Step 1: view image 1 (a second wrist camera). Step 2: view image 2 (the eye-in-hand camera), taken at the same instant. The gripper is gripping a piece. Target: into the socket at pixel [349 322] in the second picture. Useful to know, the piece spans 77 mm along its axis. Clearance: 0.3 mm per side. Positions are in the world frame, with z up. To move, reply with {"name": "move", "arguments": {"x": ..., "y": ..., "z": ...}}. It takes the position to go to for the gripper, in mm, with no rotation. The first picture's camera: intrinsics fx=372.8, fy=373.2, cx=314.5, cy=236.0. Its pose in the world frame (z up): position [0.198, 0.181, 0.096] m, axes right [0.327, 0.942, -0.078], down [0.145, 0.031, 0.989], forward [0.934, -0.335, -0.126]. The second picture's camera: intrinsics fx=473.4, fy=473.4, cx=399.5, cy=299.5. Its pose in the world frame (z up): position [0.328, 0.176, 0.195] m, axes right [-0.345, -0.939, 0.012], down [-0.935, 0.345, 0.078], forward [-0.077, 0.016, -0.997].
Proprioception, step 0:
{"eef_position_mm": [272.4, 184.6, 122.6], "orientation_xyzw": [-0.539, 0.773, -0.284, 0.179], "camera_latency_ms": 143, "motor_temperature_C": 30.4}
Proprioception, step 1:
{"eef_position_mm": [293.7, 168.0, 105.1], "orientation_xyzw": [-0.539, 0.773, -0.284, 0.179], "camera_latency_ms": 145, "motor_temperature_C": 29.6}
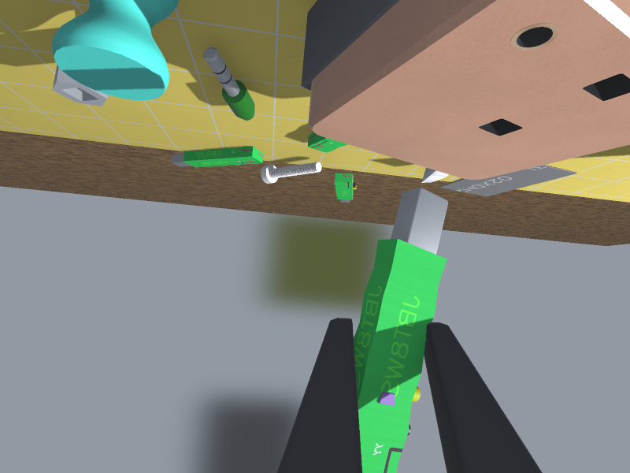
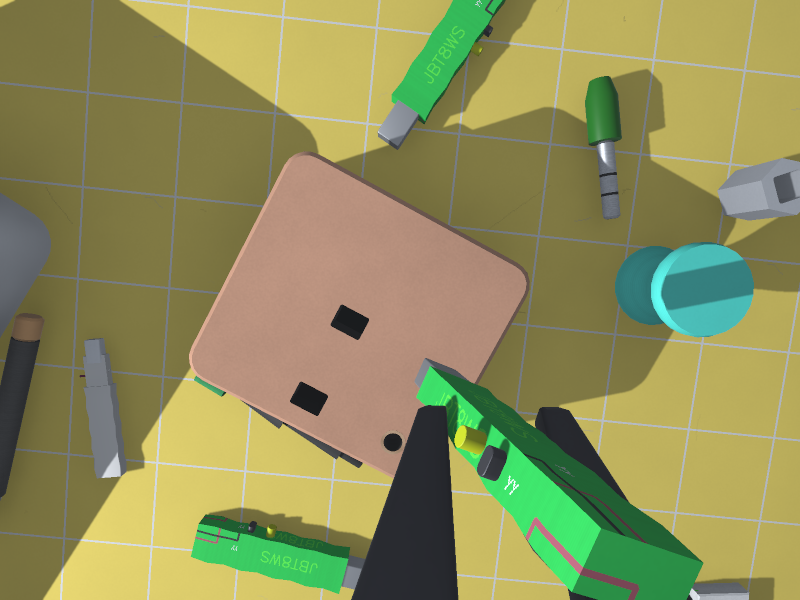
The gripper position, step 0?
[272.4, 184.6, 122.6]
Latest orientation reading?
[-0.539, 0.773, -0.284, 0.179]
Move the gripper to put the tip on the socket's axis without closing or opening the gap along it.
{"name": "move", "arguments": {"x": 312.7, "y": 187.5, "z": 105.1}}
